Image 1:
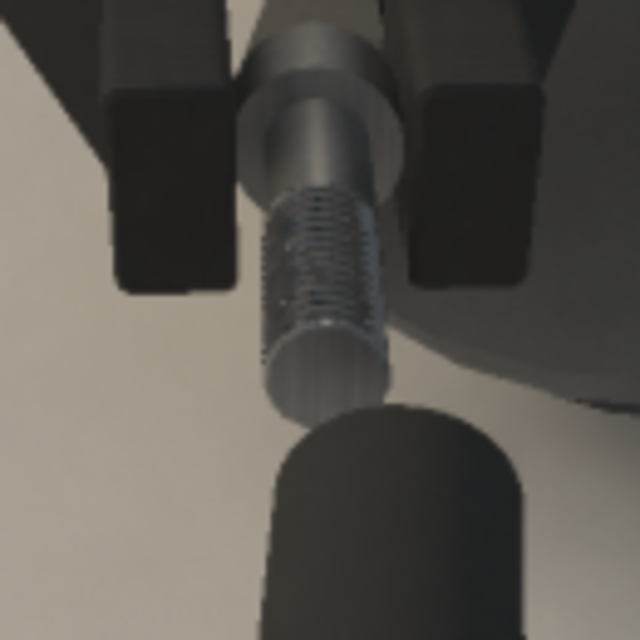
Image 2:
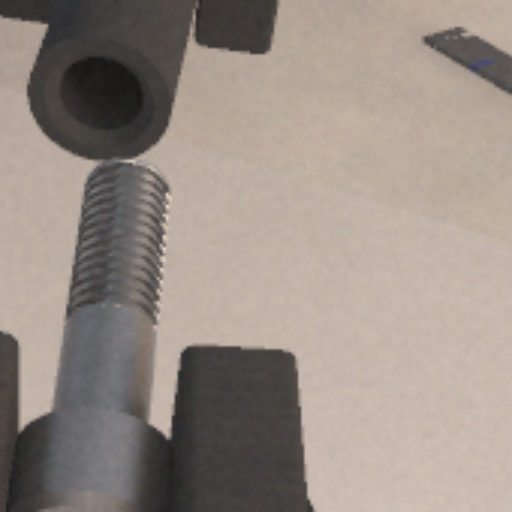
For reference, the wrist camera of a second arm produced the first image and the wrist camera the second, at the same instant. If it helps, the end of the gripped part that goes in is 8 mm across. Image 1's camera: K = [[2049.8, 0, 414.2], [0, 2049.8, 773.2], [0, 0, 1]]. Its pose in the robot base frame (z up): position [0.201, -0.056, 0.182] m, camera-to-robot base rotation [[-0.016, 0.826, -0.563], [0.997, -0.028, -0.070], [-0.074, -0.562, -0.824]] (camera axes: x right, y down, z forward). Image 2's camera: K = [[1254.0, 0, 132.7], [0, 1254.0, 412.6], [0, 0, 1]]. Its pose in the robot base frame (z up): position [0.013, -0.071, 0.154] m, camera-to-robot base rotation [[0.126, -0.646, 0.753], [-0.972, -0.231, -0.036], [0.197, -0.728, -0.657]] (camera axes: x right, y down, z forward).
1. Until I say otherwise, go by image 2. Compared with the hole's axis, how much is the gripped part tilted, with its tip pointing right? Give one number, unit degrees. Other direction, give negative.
-5
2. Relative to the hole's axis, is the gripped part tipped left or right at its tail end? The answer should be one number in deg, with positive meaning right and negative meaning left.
5
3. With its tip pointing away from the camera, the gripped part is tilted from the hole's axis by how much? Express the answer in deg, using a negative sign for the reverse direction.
-4
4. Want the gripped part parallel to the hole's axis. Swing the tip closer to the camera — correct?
No
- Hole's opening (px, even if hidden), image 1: (398, 505)
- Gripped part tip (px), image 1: (327, 380)
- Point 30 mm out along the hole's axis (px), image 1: (412, 209)
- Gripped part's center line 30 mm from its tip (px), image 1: (317, 148)
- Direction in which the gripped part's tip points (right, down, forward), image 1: [0.05, 0.69, -0.72]
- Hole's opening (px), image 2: (99, 102)
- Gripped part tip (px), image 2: (127, 188)
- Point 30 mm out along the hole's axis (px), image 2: (36, 315)
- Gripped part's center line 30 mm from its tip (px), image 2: (95, 459)
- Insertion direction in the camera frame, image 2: [0.15, -0.74, 0.66]
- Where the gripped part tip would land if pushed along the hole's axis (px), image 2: (146, 112)
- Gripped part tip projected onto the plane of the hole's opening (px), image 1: (315, 507)
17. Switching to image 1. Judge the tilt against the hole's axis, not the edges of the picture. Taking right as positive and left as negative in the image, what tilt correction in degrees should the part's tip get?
-4°
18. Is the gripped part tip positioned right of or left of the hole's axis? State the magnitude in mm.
Left, 4.7 mm
